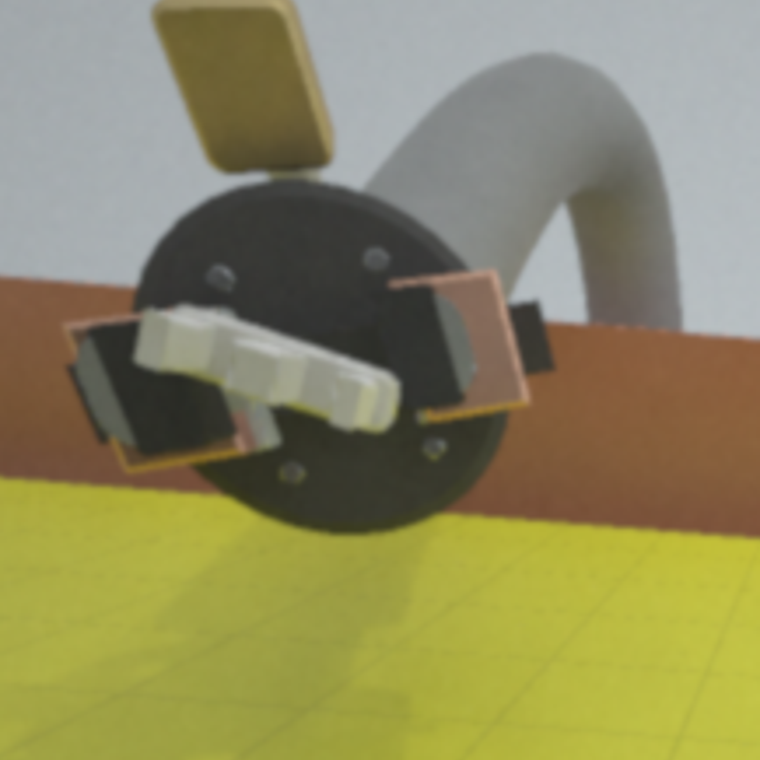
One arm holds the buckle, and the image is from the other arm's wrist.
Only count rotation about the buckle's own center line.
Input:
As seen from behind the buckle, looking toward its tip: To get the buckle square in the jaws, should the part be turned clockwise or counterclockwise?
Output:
clockwise
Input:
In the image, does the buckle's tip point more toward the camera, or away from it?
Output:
toward
